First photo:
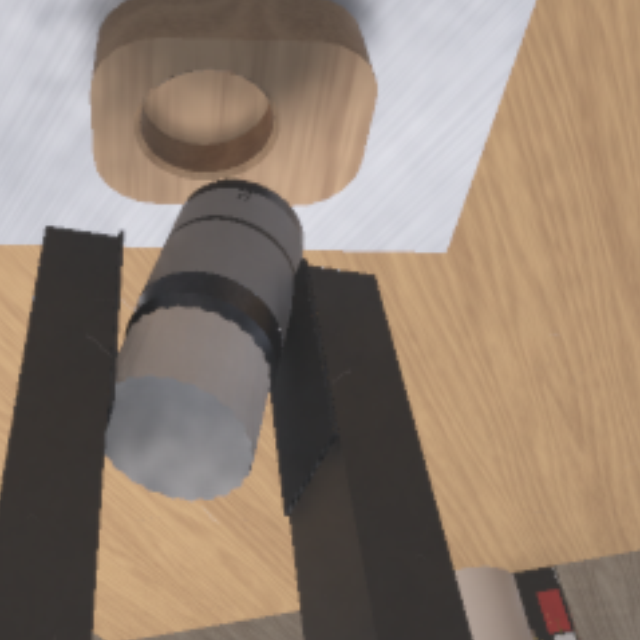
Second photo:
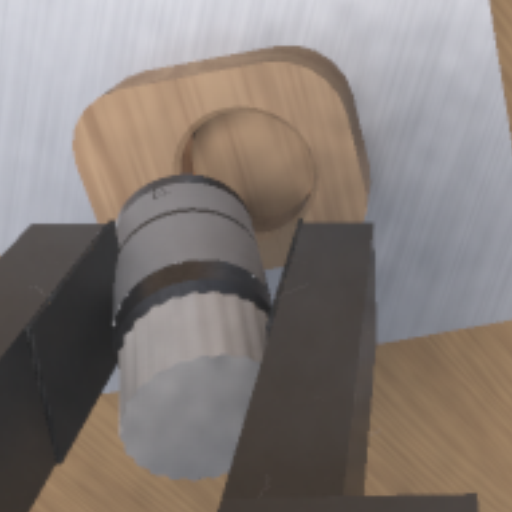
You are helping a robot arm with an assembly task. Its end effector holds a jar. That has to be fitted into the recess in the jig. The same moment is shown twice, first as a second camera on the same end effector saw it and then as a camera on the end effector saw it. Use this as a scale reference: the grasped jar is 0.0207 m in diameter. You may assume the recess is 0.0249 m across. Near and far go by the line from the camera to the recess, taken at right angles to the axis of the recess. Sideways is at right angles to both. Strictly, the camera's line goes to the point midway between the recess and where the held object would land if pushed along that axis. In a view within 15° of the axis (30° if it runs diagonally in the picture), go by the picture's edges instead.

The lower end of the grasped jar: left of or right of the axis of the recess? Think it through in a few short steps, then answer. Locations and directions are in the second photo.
Leading end at (184, 224), recess at (246, 176)
Gap along the axis ≈ 23.1 mm
Pushed straight in, it lands at (217, 174)
Its miss has a component of 25.7 px left
Scale that way ≈ 5.46 px/mm
Offset = 25.7 / 5.46 = 4.7 mm
Answer: left
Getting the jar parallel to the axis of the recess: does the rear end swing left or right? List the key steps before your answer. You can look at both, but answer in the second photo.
Leading end at (184, 224)
30 mm back along its center line: (199, 343)
If it were straight, that would be at (120, 320)
The difference has a component of 79.3 px right
At about 7.91 px/mm, that's 79.3 / 7.91 = 10.0 mm
Its rear end leans asin(10.0 / 30) = 19° that way, so its leading end points left
Answer: left
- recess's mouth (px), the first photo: (207, 127)
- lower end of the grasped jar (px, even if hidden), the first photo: (242, 227)
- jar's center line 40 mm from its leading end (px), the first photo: (179, 413)
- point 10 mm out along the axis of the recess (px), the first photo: (208, 165)
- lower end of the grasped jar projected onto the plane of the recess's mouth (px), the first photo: (234, 134)
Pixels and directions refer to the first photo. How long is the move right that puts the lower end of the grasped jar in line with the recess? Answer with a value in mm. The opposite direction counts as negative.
-5.1
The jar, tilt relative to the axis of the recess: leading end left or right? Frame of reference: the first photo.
right
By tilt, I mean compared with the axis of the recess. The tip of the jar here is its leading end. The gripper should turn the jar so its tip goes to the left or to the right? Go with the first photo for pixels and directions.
So the tip goes to the left.
